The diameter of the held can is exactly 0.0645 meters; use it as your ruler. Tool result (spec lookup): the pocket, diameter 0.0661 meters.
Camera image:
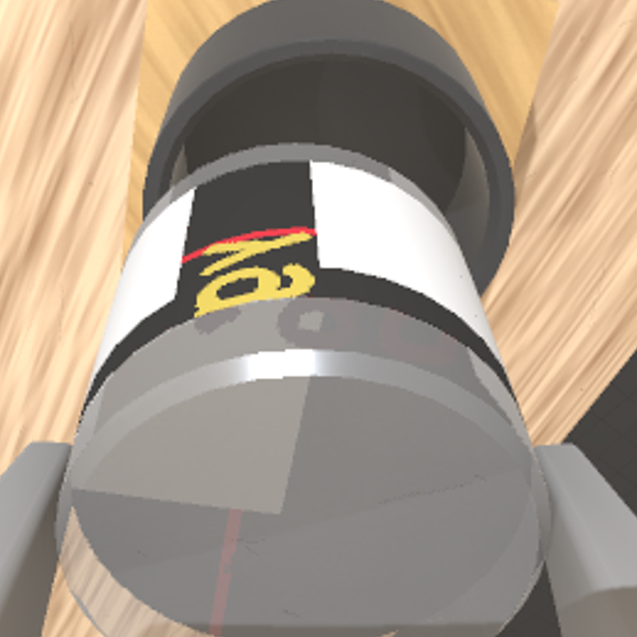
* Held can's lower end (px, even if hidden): [294, 303]
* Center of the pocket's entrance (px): [329, 218]
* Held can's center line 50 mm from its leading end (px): [301, 478]
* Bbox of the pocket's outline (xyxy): [167, 64, 489, 350]
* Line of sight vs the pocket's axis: 28°
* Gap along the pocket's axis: 23 mm
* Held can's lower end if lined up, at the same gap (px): [333, 276]
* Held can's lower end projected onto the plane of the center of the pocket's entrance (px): [295, 243]
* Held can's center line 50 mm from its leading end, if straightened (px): [293, 491]
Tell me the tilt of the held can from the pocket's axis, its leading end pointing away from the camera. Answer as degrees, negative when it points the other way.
+3
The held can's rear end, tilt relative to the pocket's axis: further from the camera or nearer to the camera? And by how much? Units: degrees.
Nearer, 3°
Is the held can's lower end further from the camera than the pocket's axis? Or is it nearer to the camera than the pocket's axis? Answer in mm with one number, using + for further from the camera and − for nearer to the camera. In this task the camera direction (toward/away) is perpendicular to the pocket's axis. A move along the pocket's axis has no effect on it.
+6
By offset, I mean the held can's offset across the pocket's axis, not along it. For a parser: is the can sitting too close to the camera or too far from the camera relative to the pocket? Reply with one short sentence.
It is too far from the camera.
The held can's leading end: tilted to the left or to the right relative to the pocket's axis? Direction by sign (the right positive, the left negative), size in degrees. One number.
-1
